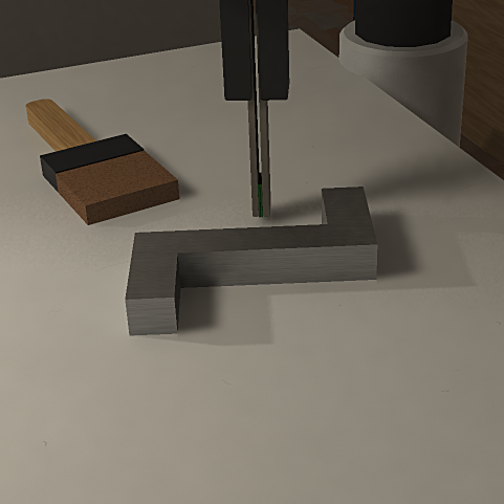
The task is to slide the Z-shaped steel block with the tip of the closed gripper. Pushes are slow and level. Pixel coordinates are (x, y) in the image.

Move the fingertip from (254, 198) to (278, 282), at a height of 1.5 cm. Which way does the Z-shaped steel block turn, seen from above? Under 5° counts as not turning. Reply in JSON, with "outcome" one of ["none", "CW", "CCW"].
{"outcome": "CW"}
